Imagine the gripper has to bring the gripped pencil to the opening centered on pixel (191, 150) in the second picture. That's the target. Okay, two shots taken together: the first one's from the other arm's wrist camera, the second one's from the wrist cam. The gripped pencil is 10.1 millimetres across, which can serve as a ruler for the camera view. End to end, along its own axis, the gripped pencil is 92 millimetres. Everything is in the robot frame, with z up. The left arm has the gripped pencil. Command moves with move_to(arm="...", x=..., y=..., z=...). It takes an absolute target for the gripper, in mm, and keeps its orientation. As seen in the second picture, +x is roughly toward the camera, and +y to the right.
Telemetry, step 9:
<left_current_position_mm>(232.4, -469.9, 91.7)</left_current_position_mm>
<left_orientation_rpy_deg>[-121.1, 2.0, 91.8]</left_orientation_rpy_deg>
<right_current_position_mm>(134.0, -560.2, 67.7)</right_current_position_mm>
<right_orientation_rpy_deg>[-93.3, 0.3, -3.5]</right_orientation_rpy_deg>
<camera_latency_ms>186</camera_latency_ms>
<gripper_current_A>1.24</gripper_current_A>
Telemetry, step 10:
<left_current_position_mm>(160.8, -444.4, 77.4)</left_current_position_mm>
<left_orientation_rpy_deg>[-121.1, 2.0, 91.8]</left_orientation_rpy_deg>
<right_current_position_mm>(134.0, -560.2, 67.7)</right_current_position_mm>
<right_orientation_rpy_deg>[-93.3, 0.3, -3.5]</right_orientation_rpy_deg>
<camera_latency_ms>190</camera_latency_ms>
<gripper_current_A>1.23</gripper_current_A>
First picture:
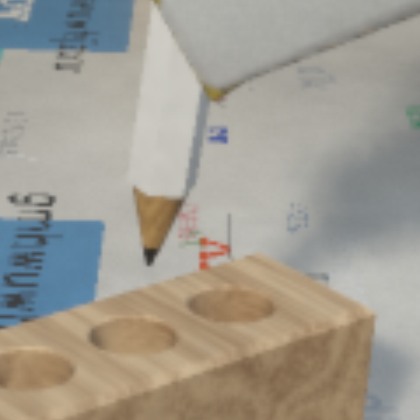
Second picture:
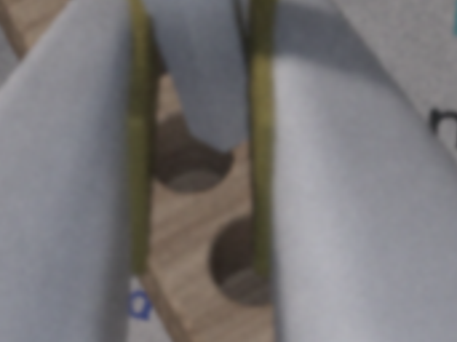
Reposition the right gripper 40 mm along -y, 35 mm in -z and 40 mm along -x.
move_to(arm="right", x=94.0, y=-600.2, z=32.7)
